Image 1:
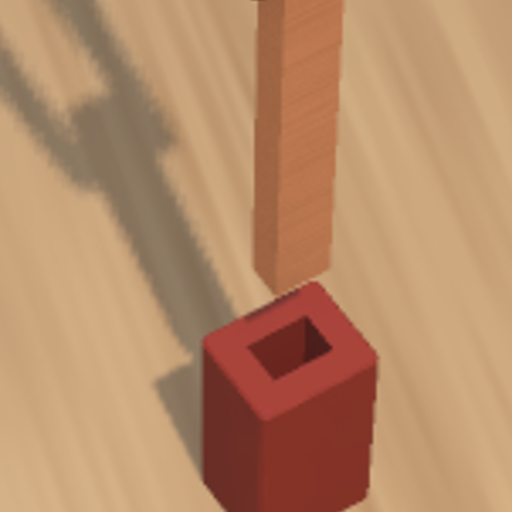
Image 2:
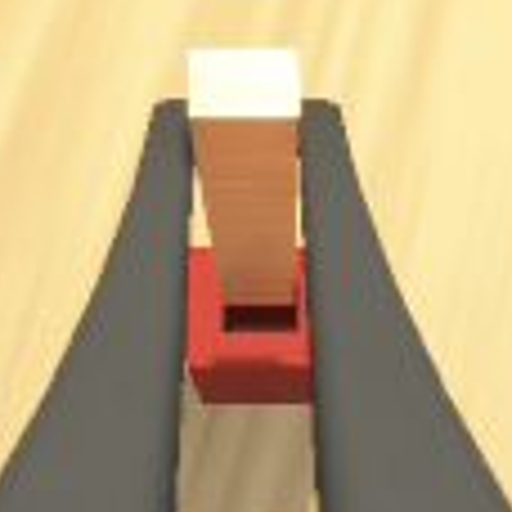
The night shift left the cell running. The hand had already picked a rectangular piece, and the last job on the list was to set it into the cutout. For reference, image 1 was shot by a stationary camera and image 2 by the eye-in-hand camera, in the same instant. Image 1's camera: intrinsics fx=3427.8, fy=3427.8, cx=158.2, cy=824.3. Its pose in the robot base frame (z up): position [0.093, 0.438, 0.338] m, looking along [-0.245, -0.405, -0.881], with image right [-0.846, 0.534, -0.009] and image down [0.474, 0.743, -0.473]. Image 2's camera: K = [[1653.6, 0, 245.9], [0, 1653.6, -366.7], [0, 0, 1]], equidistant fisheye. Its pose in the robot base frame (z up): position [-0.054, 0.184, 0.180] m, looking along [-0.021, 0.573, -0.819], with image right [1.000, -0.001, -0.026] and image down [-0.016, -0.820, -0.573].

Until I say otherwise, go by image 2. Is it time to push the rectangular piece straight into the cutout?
Yes. It's lined up and straight, so slide it straight in.
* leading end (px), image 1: (291, 268)
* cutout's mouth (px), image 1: (290, 347)
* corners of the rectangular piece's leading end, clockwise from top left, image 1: (252, 268), (306, 240), (330, 269), (275, 297)
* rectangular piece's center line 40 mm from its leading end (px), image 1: (298, 51)
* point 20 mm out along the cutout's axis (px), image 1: (294, 250)
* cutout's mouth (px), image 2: (260, 306)
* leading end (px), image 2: (257, 282)
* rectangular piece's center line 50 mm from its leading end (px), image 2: (248, 153)
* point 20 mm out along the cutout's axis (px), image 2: (257, 270)
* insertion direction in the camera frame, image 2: [0.03, 0.57, 0.82]
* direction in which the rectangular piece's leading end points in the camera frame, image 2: [0.02, 0.57, 0.82]
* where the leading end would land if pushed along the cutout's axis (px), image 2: (260, 310)
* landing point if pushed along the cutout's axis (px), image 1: (288, 345)
